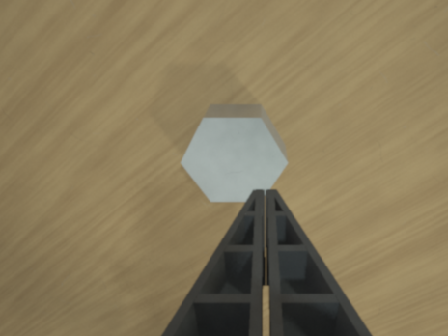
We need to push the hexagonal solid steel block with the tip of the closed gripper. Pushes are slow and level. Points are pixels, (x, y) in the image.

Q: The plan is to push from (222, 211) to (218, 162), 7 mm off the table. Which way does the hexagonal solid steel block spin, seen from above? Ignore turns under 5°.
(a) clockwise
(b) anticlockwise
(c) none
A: a

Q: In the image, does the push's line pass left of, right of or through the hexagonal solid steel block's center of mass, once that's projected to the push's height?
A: Left of it

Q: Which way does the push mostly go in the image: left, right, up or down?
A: up
